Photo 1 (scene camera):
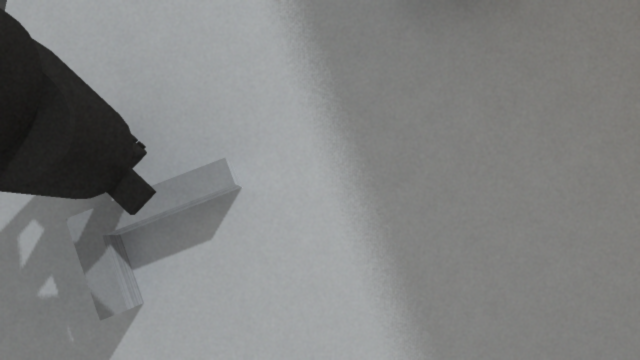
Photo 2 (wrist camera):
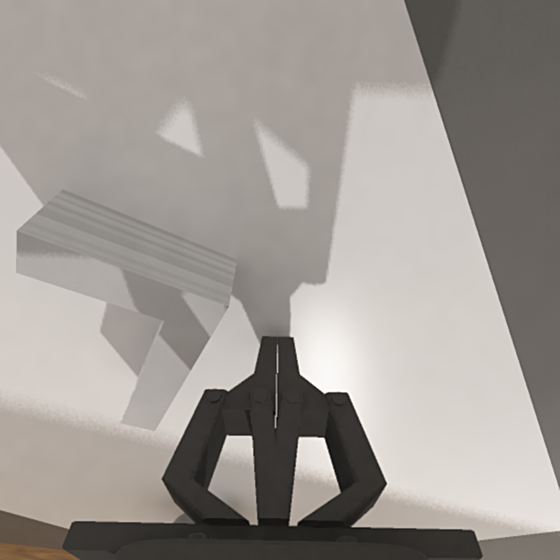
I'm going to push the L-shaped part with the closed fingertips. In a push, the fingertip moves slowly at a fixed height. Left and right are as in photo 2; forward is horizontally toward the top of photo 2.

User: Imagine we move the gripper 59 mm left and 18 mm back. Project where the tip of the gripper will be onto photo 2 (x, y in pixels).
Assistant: (144, 375)

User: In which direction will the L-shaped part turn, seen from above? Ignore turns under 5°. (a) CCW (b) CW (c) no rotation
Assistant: b
